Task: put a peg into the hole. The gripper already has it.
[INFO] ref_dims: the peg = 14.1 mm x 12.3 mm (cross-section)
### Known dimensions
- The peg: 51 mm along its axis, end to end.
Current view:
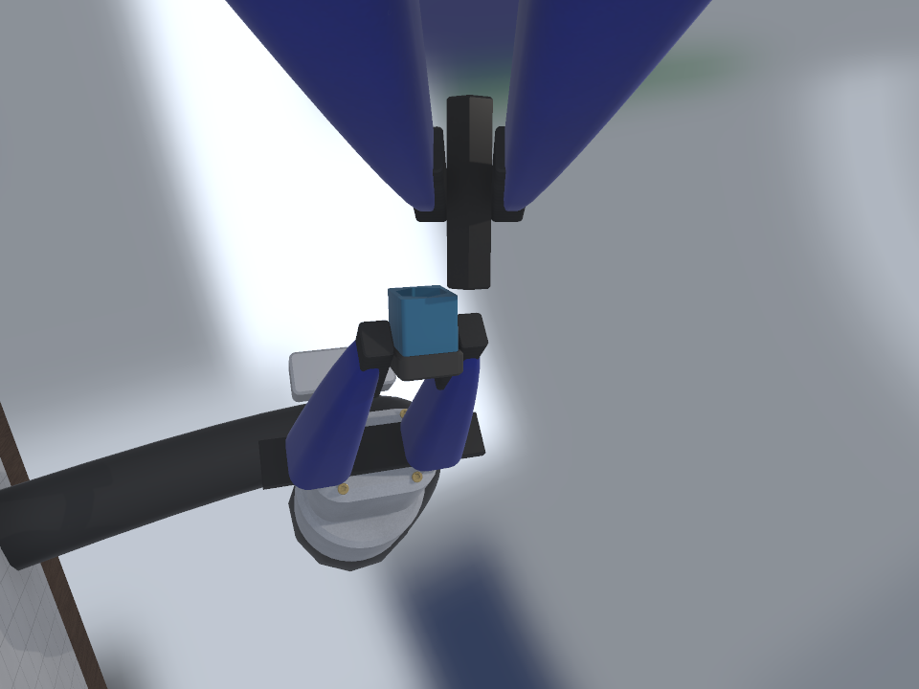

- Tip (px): (468, 287)
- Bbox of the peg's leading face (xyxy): [449, 284, 487, 290]
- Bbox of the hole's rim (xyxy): [396, 287, 447, 296]
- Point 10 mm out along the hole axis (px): (420, 258)
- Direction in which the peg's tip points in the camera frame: [0.00, 0.98, 0.22]
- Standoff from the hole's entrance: 2.6 mm
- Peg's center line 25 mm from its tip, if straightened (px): (468, 198)

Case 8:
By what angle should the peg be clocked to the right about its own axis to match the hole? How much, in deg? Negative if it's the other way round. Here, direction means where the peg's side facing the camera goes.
20

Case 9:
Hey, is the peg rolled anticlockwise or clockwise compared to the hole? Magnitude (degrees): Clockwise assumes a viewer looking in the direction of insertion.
20 deg clockwise

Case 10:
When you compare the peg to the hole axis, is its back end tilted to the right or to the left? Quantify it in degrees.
1 deg right

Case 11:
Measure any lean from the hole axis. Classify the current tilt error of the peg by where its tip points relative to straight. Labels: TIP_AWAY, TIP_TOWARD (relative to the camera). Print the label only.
TIP_TOWARD

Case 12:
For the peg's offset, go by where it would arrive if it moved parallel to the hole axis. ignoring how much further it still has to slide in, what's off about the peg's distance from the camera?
it's too close
